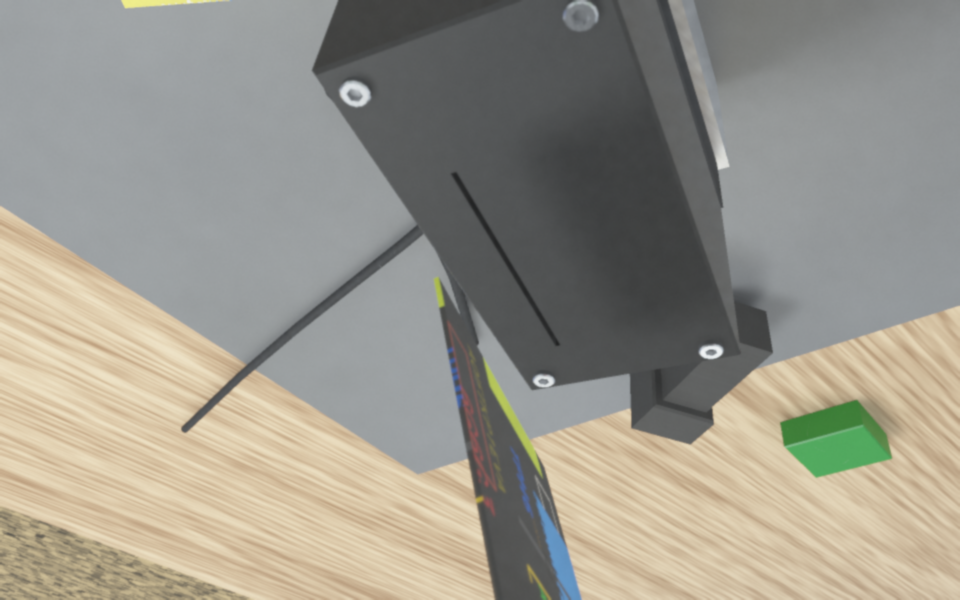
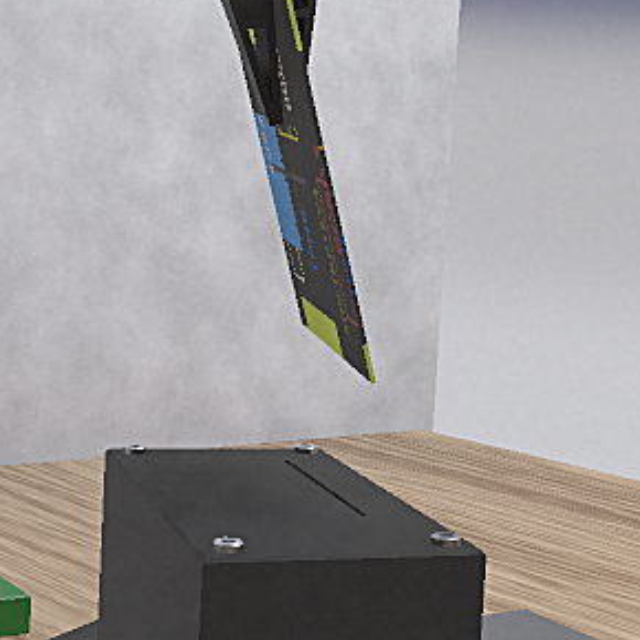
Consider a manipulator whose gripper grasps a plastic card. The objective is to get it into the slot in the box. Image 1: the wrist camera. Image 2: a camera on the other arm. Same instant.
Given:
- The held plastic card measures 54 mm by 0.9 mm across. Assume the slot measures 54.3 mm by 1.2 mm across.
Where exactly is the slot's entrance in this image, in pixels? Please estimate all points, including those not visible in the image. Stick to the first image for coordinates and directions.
x=511, y=268
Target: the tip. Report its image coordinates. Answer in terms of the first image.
x=495, y=382
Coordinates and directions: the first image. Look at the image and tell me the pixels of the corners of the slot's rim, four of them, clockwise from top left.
x=452, y=177, x=459, y=176, x=559, y=342, x=553, y=343
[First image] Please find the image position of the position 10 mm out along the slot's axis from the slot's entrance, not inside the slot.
x=508, y=306
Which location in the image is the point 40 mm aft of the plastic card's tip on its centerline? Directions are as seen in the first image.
x=542, y=574
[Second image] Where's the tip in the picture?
x=336, y=351
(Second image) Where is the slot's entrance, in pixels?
x=322, y=486
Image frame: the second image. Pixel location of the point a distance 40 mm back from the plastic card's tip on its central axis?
x=292, y=158
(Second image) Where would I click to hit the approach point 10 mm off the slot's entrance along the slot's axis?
x=325, y=437
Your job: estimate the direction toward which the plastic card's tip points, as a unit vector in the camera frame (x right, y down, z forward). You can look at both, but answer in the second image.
[0.20, 0.94, 0.27]
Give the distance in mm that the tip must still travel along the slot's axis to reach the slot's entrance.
27.7 mm
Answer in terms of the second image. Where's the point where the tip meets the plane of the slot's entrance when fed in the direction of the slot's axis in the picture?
x=328, y=486
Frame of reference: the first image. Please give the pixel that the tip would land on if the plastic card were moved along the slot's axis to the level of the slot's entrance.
x=506, y=269
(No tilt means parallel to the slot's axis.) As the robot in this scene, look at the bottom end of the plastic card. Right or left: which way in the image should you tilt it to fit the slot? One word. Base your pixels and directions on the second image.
left
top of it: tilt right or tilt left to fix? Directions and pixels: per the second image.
right
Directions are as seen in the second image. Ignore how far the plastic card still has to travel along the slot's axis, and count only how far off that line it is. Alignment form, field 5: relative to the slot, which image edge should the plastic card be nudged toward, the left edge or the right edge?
Left edge
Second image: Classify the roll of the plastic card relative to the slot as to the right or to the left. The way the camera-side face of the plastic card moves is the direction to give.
Left
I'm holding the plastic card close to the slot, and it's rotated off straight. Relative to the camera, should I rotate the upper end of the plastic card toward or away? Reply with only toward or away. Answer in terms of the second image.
away
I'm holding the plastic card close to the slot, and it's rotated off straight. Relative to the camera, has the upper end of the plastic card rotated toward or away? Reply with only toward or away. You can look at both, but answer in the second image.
toward
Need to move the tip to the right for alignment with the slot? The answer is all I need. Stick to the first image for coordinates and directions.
Yes
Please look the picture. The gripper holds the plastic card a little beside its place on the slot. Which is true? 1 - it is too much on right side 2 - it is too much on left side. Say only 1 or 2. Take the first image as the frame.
2
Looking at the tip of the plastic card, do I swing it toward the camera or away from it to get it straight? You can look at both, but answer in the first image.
Toward
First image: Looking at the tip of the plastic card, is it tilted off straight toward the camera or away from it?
Away
